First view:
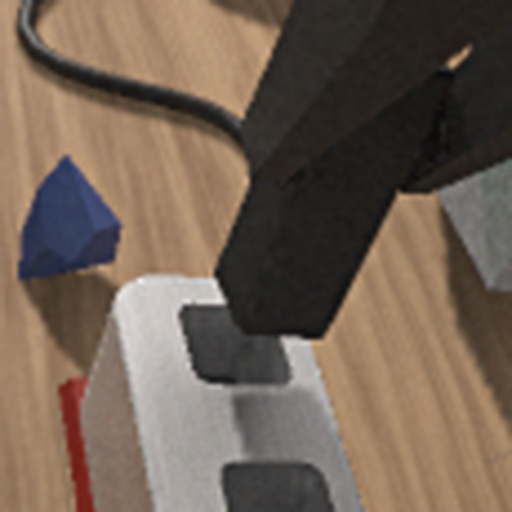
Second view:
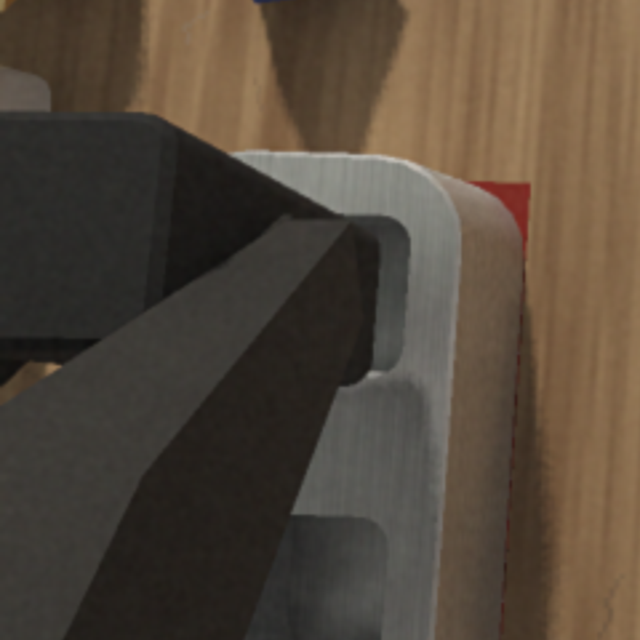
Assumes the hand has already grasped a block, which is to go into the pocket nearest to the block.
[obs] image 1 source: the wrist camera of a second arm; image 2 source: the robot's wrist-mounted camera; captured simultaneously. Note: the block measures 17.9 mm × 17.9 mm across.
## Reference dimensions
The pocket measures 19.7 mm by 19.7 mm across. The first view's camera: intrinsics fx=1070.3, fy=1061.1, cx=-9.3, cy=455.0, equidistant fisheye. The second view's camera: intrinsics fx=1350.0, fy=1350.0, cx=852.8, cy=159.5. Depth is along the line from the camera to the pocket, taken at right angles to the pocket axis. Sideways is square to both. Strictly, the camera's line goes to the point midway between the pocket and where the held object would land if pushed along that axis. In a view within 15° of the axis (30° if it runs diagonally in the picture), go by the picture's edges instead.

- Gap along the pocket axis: 12.4 mm
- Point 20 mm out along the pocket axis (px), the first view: [270, 268]
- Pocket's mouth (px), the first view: [235, 344]
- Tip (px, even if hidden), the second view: [298, 306]
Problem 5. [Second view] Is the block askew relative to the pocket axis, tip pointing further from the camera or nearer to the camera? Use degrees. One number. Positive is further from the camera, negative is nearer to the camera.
3
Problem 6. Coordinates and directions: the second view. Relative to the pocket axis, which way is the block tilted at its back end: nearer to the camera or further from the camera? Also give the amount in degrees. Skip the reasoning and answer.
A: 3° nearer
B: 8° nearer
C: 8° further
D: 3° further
A
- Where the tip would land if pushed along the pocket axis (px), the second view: [339, 308]
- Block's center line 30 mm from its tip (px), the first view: [331, 167]
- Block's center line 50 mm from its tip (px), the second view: [71, 236]
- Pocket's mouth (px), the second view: [326, 294]
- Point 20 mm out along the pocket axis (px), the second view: [254, 289]
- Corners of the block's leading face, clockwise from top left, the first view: [213, 272], [293, 279], [323, 340], [240, 335]
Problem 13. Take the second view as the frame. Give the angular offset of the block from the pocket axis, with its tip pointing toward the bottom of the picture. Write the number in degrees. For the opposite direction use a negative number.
5
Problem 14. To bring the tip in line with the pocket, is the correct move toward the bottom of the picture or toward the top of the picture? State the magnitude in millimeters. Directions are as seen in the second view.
Up, 1.6 mm
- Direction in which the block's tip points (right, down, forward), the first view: [-0.18, 0.64, 0.74]
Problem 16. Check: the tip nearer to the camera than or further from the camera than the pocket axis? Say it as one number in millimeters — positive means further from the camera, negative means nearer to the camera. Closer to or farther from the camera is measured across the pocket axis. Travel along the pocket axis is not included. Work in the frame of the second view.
-1.8
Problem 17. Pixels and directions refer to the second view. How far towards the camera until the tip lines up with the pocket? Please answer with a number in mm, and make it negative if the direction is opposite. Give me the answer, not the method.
-1.8
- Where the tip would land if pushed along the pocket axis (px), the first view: [246, 351]
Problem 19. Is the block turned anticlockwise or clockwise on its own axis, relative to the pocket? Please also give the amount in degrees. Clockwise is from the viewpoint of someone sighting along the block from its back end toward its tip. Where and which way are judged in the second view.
Anticlockwise, 2°
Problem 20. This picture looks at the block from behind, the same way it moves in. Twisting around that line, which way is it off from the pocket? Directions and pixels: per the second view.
Counterclockwise.
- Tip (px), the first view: [268, 305]
